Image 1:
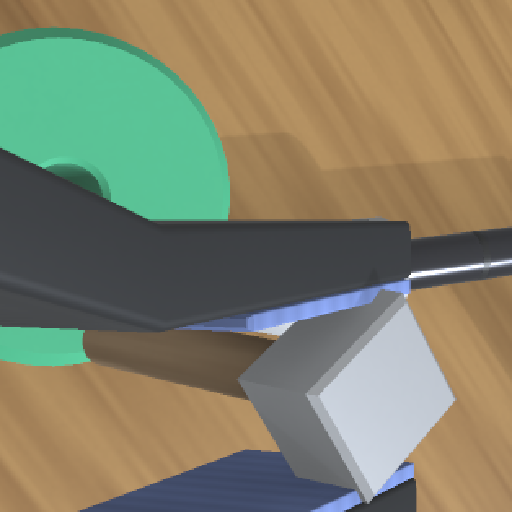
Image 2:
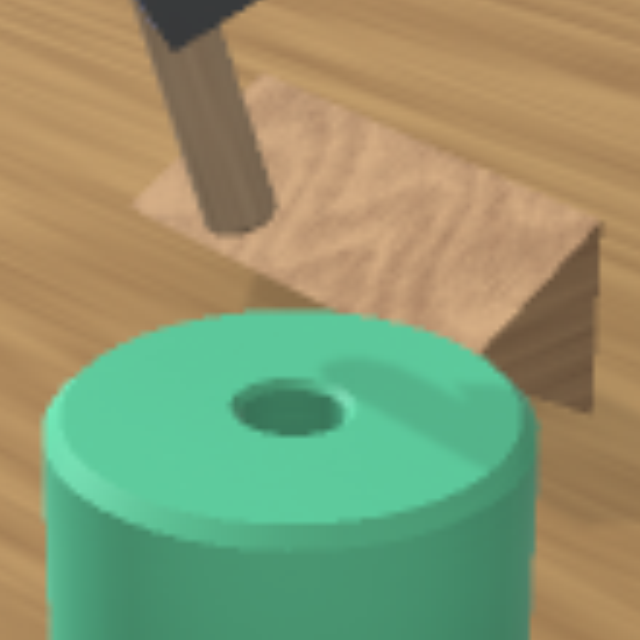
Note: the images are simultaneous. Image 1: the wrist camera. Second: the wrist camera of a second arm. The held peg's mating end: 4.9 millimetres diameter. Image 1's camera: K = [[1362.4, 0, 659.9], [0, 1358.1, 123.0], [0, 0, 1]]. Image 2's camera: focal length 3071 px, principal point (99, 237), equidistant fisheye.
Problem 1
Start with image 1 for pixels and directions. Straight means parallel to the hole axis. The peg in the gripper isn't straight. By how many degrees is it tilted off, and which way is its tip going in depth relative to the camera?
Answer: 16°, tip toward the camera
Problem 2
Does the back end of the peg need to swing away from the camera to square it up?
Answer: No
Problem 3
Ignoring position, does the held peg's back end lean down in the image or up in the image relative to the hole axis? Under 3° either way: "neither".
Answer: down
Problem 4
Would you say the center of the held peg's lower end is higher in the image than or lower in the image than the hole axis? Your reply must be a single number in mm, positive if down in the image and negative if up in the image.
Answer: 12.0
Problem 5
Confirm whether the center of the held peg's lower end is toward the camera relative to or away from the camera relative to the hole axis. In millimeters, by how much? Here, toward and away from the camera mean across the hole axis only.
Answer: away, 1.6 mm
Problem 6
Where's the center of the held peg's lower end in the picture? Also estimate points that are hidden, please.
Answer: (104, 336)
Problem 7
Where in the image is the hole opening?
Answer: (66, 199)
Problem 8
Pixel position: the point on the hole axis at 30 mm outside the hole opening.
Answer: (190, 184)
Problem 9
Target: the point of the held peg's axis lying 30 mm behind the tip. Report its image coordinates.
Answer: (345, 388)
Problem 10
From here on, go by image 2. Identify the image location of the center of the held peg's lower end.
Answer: (244, 224)
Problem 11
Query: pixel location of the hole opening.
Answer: (293, 406)
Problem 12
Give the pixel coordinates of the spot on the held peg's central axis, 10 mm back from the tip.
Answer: (198, 82)
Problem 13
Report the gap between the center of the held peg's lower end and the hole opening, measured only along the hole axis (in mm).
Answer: 7.2 mm
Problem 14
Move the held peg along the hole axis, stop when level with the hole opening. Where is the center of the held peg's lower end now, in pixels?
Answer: (244, 324)
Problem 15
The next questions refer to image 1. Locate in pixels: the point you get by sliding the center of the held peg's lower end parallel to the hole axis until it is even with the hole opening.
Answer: (78, 333)
